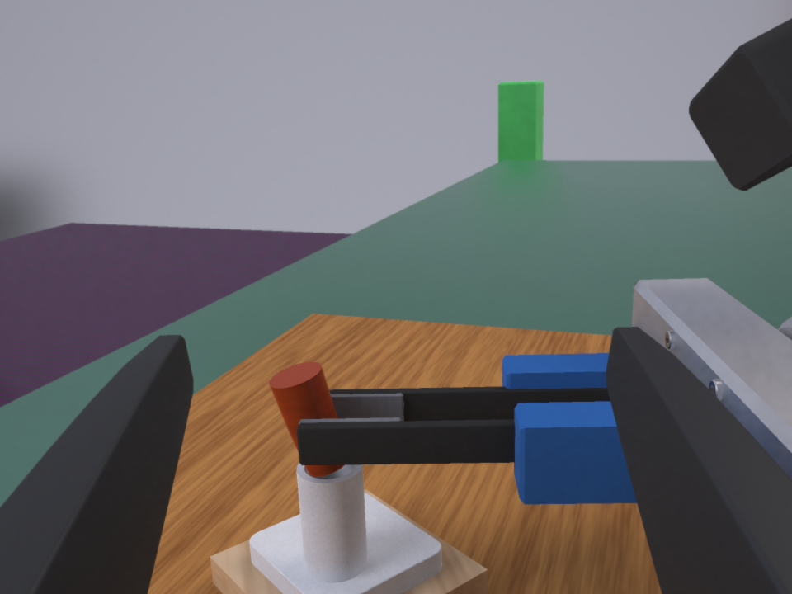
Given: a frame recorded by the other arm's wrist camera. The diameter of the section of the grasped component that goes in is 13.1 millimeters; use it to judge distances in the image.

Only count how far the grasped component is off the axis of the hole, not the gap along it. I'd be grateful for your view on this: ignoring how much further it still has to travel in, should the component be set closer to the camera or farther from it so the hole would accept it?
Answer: farther

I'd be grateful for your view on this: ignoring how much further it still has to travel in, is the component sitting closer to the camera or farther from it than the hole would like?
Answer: closer

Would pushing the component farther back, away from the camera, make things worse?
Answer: No

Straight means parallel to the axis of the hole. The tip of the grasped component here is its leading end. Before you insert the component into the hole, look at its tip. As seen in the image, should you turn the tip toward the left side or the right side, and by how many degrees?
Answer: The left side, 14 degrees

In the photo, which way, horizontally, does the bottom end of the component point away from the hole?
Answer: Right

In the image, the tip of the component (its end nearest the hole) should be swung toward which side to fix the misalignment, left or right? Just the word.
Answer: left
